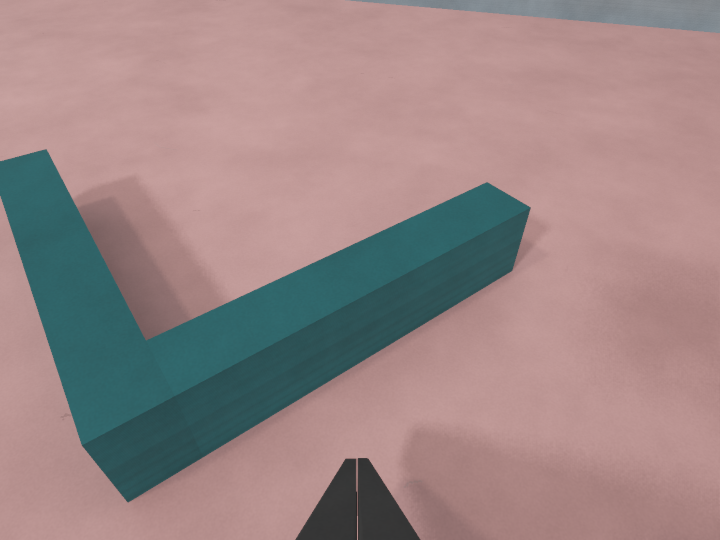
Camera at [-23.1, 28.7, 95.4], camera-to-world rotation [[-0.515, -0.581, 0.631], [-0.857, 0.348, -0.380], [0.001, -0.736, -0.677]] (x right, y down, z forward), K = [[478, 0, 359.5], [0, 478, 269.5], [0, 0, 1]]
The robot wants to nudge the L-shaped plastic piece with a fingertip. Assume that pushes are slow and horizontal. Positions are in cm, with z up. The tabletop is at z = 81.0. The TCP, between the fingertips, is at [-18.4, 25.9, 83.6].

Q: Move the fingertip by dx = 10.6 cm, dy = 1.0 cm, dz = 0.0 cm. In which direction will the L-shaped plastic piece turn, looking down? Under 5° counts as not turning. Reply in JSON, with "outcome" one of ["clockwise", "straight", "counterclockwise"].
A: {"outcome": "straight"}

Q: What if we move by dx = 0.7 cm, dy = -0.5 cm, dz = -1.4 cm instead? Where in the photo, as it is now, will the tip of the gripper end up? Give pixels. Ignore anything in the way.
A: [360, 463]
